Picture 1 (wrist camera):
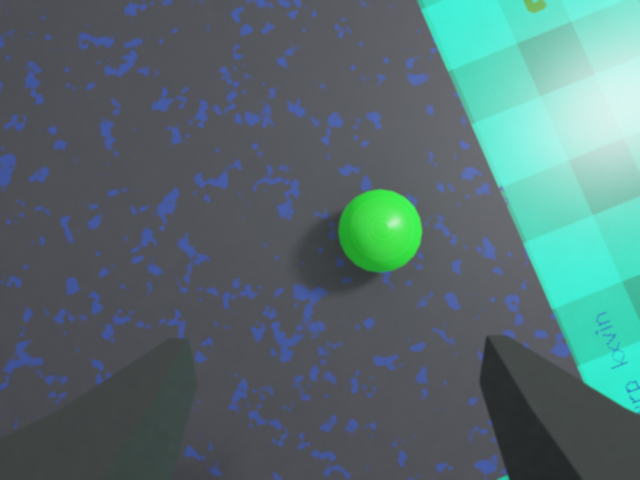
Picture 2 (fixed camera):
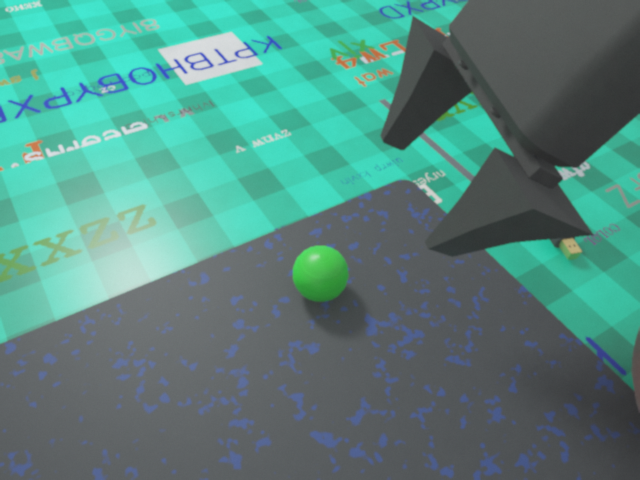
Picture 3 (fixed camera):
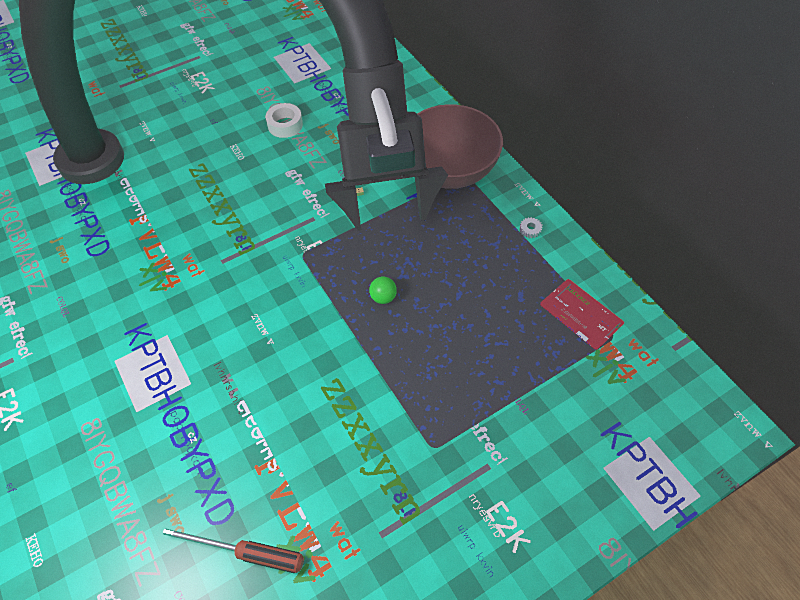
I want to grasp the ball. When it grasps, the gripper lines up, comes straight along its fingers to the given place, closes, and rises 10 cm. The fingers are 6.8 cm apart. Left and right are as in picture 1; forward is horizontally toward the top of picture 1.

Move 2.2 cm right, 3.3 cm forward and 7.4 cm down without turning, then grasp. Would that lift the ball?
Yes.

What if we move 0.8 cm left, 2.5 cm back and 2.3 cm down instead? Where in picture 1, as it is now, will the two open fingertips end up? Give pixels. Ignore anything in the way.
(188, 435) and (432, 434)

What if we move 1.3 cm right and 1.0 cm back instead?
(248, 403) and (541, 402)

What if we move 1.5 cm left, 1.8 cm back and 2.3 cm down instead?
(164, 407) and (405, 406)
